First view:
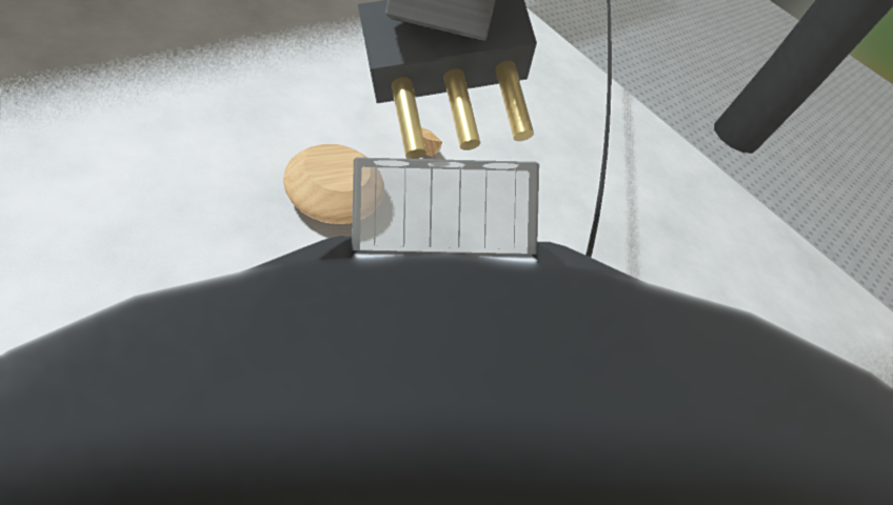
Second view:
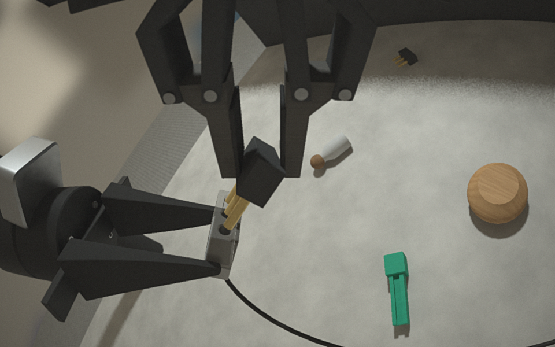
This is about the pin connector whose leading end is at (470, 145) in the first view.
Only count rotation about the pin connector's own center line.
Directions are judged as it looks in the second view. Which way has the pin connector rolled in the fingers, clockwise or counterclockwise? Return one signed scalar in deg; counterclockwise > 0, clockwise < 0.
8.6

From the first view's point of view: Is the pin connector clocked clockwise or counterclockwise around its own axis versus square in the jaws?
Clockwise
